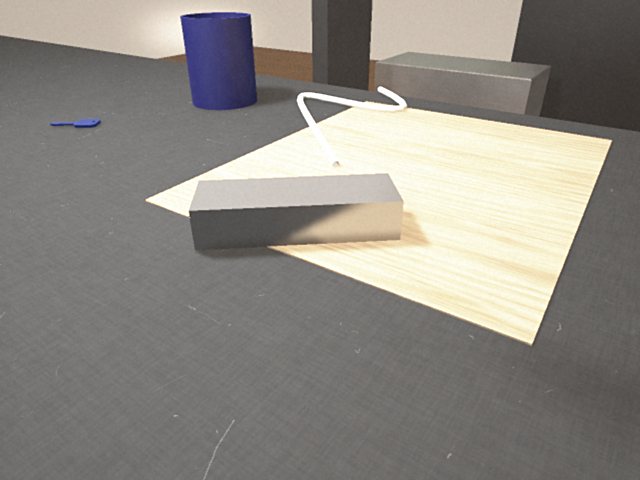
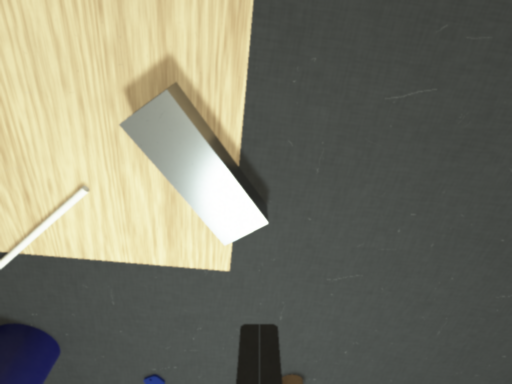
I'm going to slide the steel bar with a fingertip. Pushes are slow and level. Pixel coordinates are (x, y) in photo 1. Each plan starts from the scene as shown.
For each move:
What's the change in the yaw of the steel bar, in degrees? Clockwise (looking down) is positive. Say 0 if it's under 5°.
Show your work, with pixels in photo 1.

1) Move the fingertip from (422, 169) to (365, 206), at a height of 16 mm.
Center of mass: (296, 209)
Looking along the push, its line passes 36 mm left of the center of mass.
Pushing on the left turns it clockwise.
Answer: 15

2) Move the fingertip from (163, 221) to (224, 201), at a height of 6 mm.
Center of mass: (296, 209)
Looking along the push, its line passes 55 mm left of the center of mass.
Pushing on the left turns it clockwise.
Answer: 14

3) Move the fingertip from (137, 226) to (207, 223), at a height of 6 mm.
Center of mass: (296, 209)
The line of the push goes through the center of mass.
That leaves almost no lever to turn it.
Answer: 0

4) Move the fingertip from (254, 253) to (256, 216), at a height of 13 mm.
Center of mass: (296, 209)
Looking along the push, its line passes 26 mm left of the center of mass.
Pushing on the left turns it clockwise.
Answer: 19

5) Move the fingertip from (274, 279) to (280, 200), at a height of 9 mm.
Center of mass: (296, 209)
Looking along the push, its line passes 12 mm left of the center of mass.
Pushing on the left turns it clockwise.
Answer: 43
